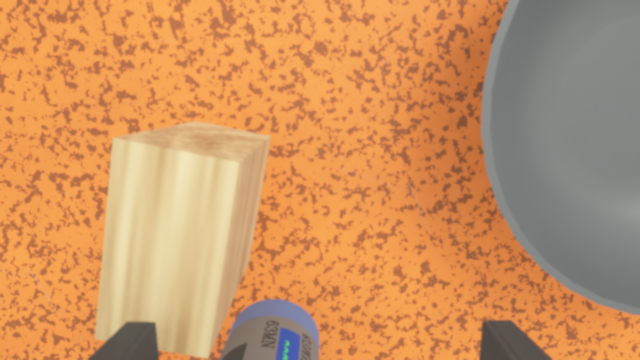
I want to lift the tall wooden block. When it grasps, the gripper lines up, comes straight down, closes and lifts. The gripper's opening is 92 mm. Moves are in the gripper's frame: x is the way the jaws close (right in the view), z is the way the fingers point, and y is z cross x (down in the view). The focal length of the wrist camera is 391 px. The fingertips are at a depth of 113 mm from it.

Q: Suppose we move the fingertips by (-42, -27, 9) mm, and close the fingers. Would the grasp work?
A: Yes.
